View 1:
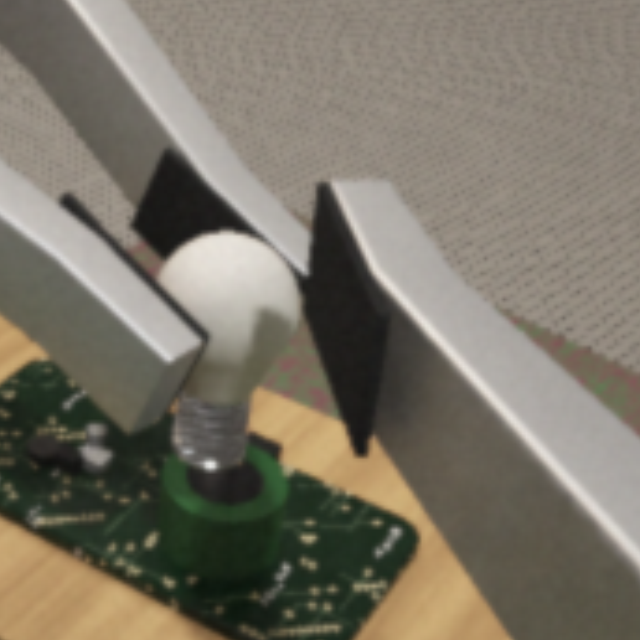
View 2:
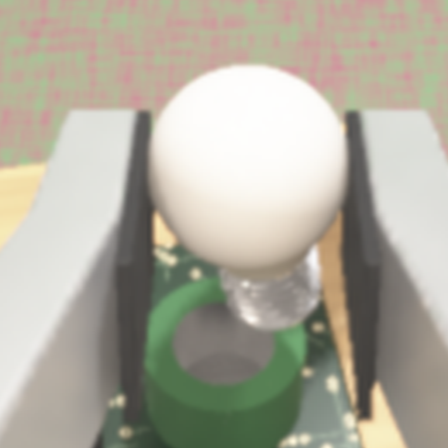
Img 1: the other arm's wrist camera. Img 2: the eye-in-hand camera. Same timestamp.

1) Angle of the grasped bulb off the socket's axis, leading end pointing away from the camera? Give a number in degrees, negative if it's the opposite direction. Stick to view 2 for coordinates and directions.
5
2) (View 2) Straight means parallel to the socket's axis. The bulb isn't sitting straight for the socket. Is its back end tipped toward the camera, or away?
Toward
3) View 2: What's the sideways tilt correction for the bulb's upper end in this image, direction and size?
Right, 7°
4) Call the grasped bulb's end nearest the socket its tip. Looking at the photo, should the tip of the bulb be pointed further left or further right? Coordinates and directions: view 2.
It should be pointed further left.
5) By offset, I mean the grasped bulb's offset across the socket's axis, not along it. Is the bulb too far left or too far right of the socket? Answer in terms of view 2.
right
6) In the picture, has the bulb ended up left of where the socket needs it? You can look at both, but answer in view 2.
No
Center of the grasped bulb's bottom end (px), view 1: (208, 451)
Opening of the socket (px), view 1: (224, 478)
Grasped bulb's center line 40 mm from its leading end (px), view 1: (231, 254)
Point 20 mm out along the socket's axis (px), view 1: (234, 397)
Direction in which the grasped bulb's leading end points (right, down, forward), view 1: [-0.05, 0.91, 0.40]
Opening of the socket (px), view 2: (223, 342)
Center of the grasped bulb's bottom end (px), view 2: (273, 291)
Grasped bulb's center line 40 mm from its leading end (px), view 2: (238, 120)
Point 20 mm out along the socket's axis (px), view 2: (222, 259)
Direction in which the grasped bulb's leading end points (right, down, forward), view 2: [0.12, 0.57, 0.82]
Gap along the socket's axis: 11.6 mm
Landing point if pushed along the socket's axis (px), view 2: (272, 338)
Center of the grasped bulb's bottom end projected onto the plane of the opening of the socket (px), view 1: (202, 497)
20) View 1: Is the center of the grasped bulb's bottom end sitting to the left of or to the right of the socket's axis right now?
Left
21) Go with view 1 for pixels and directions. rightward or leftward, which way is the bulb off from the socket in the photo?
leftward
